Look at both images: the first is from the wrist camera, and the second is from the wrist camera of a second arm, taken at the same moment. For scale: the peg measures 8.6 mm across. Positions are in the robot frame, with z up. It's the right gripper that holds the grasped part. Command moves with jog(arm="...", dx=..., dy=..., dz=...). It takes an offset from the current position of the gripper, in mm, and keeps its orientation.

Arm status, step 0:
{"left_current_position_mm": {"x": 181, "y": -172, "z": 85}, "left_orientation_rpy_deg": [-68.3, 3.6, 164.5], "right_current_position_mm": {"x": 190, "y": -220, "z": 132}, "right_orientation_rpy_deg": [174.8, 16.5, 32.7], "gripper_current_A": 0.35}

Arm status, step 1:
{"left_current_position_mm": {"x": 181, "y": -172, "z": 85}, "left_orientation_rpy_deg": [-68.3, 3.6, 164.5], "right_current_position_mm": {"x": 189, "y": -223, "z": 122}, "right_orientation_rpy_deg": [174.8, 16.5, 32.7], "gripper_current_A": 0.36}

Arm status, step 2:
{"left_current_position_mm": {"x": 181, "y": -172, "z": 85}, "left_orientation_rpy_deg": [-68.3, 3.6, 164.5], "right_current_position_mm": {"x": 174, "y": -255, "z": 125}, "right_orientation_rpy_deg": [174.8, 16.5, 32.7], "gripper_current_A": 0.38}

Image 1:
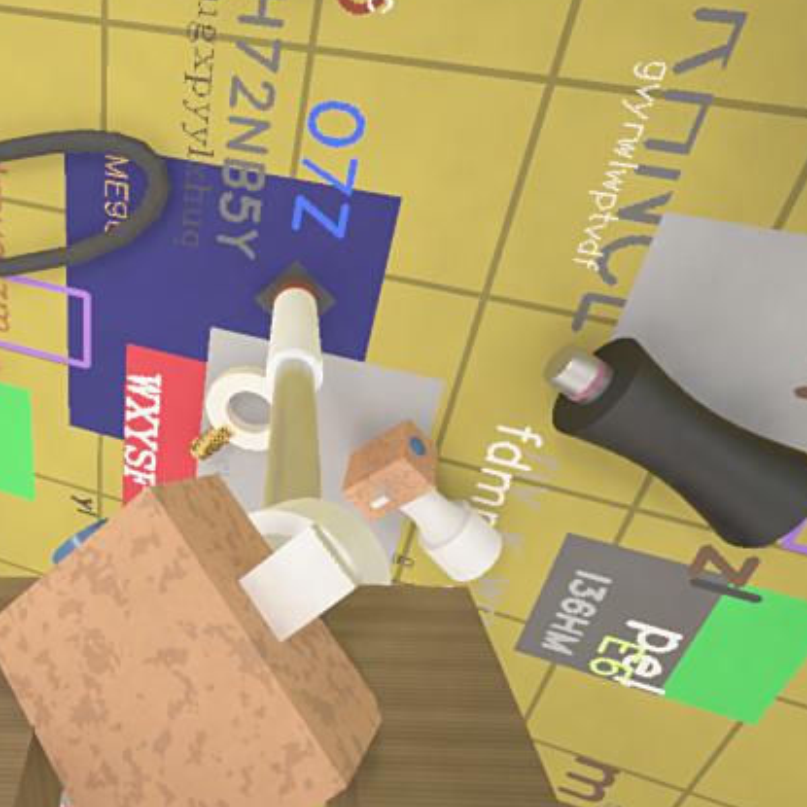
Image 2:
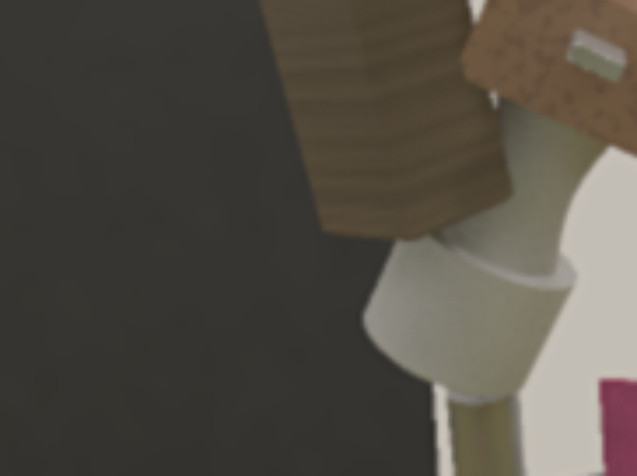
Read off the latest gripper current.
0.38 A
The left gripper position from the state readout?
{"x": 181, "y": -172, "z": 85}
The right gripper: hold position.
jog(arm="right", dx=0, dy=0, dz=0)
